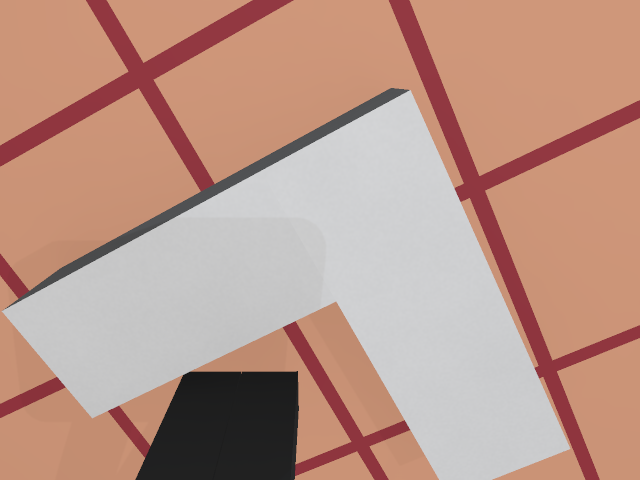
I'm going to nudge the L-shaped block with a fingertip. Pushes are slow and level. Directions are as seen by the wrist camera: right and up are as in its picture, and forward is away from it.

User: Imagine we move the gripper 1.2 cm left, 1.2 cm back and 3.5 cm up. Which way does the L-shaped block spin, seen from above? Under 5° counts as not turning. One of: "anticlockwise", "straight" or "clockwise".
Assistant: clockwise

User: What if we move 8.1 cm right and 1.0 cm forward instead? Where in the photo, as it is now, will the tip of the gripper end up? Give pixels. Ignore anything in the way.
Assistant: (575, 376)

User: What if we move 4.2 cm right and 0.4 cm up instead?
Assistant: (427, 374)

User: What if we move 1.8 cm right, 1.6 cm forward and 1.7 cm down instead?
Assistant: (323, 437)
